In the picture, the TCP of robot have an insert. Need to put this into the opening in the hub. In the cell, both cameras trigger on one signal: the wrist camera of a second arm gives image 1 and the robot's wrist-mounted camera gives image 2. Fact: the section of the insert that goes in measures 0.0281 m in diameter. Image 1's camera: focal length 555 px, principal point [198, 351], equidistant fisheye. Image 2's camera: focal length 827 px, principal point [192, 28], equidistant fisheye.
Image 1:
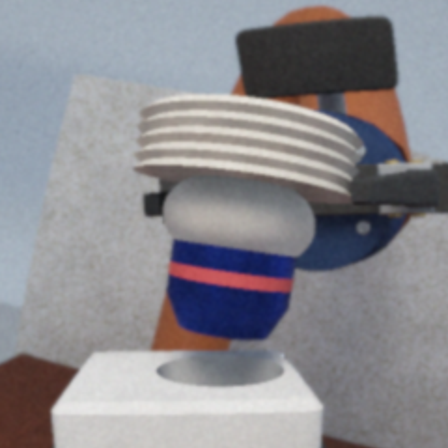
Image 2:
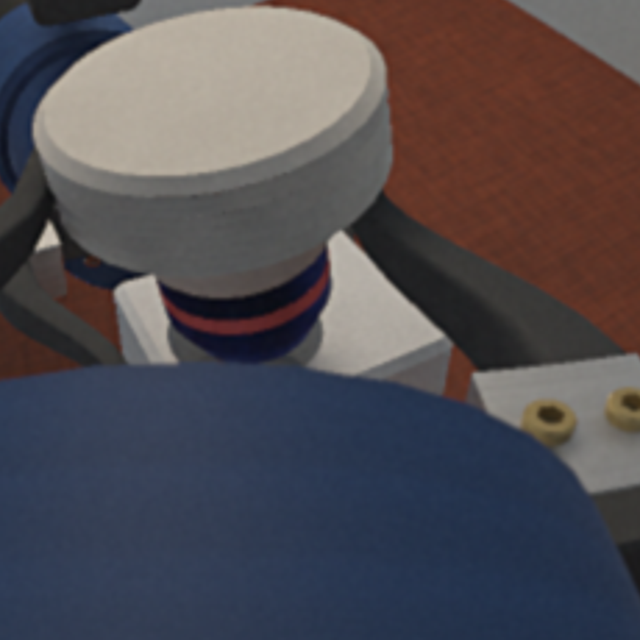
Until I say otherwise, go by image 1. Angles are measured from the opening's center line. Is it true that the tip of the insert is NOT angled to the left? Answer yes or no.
no
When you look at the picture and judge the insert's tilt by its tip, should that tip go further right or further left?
The tip should go further right.
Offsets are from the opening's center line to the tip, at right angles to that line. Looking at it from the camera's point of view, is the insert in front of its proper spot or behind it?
behind
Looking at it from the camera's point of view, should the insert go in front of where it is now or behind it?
front
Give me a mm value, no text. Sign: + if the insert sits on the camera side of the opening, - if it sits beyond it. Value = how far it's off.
-5.9
